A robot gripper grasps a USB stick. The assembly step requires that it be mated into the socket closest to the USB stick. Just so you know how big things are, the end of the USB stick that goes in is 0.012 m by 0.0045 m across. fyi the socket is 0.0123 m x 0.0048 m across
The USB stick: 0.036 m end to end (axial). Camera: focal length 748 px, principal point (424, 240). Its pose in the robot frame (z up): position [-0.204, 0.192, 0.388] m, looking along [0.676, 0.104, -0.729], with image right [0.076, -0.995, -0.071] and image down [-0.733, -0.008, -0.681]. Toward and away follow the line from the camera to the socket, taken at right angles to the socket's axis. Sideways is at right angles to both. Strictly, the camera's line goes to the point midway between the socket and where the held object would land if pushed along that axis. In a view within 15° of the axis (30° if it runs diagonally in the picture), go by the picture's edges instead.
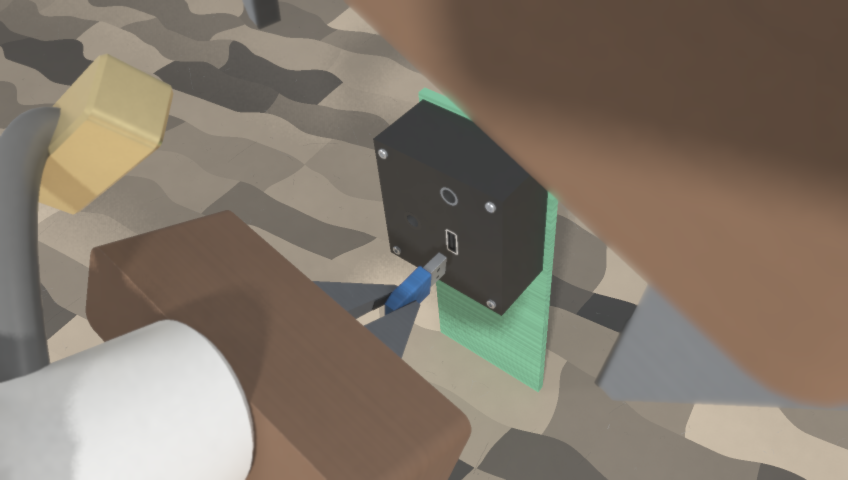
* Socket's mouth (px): (451, 242)
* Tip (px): (442, 262)
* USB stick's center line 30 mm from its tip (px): (397, 306)
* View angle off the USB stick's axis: 61 degrees
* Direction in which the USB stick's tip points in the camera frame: [0.63, -0.60, 0.50]
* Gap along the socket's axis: 12 mm
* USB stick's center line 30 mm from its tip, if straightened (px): (397, 306)
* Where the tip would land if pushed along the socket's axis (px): (458, 246)
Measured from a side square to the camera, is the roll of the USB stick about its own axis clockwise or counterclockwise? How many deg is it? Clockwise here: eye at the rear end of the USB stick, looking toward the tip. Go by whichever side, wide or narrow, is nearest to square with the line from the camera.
Counterclockwise, 22 degrees
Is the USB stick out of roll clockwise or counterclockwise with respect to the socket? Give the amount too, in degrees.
Clockwise, 8 degrees
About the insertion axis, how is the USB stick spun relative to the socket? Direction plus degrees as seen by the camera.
CW 8°
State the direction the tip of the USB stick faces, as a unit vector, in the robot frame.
[0.82, -0.57, 0.00]
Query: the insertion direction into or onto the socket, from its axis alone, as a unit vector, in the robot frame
[0.82, -0.57, 0.00]
